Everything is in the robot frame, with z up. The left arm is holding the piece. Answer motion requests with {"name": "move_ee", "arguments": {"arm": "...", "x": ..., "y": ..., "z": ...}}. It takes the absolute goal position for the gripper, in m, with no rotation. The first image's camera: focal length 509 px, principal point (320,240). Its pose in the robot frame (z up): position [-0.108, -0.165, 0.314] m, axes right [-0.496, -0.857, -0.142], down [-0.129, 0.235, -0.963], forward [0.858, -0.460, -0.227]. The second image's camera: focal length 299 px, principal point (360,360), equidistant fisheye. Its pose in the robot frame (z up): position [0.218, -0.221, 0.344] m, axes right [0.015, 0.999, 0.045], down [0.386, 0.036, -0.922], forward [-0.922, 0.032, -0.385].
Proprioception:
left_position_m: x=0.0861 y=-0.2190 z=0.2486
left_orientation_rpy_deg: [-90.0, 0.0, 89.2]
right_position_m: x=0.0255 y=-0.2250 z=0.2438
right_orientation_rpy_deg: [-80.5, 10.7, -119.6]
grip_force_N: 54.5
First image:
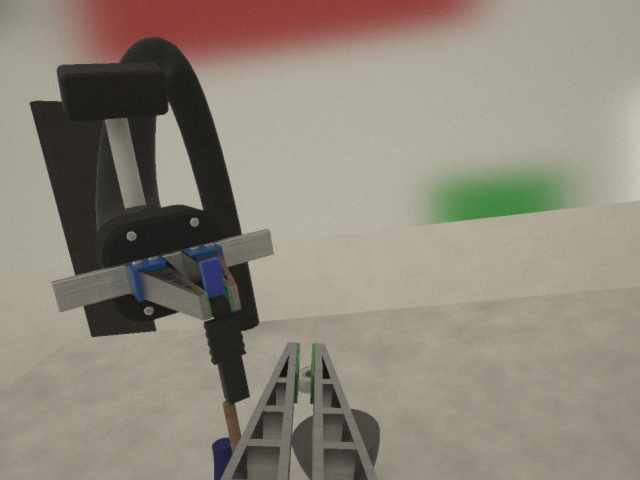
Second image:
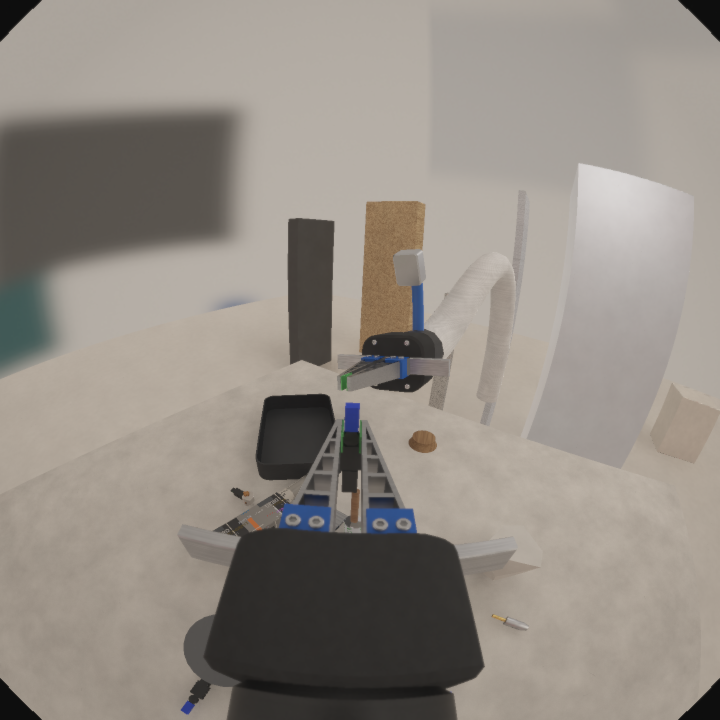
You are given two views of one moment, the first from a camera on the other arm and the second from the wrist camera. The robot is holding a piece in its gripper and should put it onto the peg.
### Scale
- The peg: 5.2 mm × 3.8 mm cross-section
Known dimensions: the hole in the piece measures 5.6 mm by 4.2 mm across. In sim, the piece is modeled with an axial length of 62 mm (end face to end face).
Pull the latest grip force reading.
54.5 N
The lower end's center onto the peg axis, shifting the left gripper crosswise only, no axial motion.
{"name": "move_ee", "arguments": {"arm": "left", "x": 0.0871, "y": -0.2150, "z": 0.2486}}
